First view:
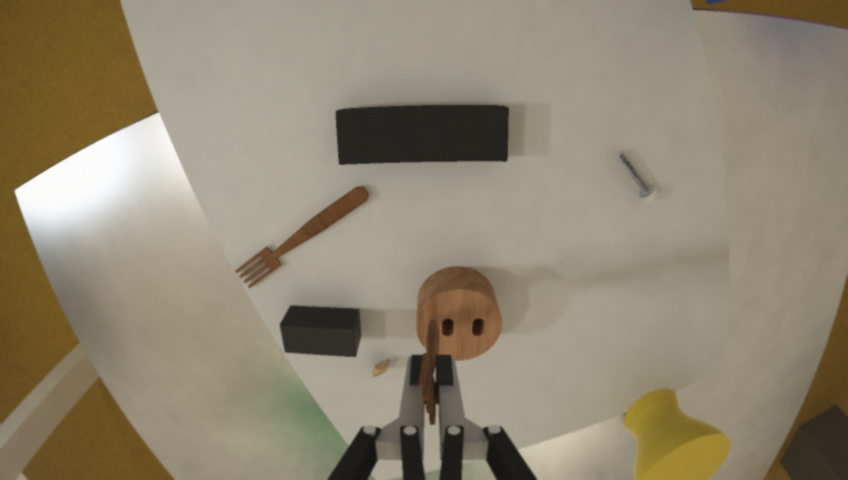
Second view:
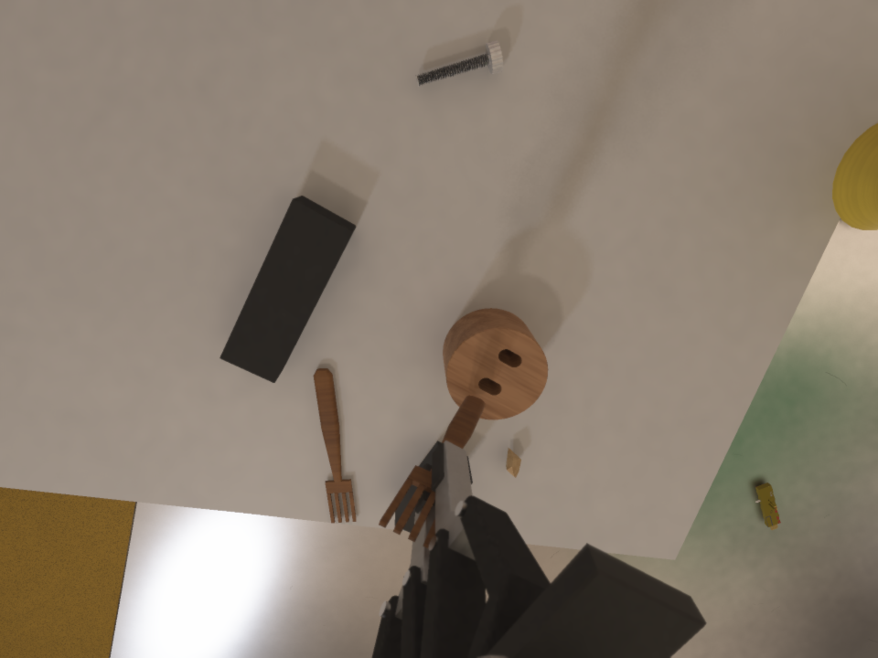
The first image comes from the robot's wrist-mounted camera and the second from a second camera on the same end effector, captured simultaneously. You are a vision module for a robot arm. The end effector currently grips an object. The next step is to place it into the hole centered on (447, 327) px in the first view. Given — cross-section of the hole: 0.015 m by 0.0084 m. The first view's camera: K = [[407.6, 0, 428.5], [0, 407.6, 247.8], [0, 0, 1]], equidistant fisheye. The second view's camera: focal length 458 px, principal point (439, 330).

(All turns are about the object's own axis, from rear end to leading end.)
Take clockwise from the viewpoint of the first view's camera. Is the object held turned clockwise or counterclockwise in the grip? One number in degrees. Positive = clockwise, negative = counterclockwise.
-14
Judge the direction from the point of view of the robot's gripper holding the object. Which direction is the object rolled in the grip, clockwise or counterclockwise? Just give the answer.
Counterclockwise
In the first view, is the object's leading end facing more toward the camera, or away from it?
Away
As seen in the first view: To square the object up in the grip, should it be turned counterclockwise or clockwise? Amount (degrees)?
14° clockwise
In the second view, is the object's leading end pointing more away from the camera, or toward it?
Away
